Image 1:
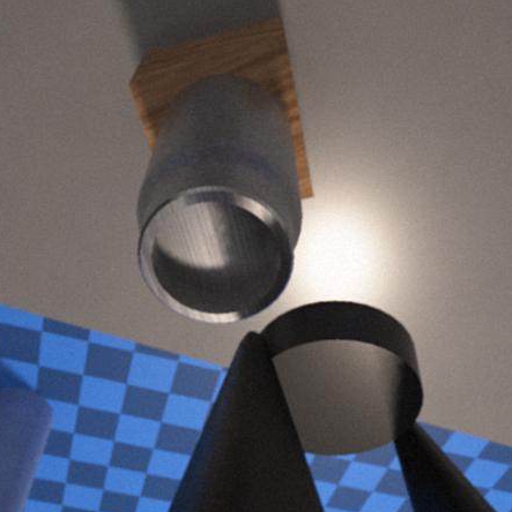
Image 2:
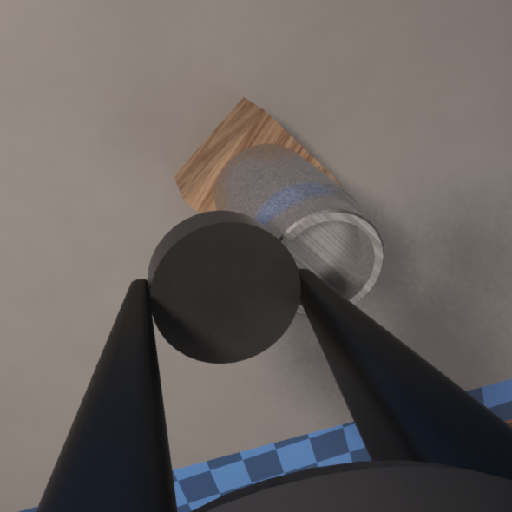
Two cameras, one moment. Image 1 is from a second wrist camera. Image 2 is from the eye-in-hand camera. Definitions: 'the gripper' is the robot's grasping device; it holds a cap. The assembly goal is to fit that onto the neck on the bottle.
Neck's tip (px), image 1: (216, 261)
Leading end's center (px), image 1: (332, 362)
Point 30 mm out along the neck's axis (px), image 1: (210, 324)
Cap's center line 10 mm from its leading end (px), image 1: (333, 387)
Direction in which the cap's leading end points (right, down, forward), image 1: [0.06, -0.70, 0.71]
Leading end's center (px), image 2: (216, 278)
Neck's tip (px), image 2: (326, 266)
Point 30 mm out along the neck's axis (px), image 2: (361, 306)
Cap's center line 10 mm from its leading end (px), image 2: (222, 289)
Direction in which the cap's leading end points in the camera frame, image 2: [-0.06, -0.31, 0.95]
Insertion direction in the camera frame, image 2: [-0.07, -0.42, 0.91]
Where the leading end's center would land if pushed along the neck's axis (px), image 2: (211, 264)
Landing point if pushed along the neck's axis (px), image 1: (328, 338)

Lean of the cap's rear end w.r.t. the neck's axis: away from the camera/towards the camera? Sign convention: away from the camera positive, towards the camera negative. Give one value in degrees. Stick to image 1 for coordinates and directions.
5.1

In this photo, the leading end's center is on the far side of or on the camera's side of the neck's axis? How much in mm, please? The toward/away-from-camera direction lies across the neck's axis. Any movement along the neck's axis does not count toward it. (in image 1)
29 mm to the far side

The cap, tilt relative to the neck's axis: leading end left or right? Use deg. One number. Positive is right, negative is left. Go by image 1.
3.6

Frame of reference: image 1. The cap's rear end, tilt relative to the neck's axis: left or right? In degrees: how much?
3.6° left
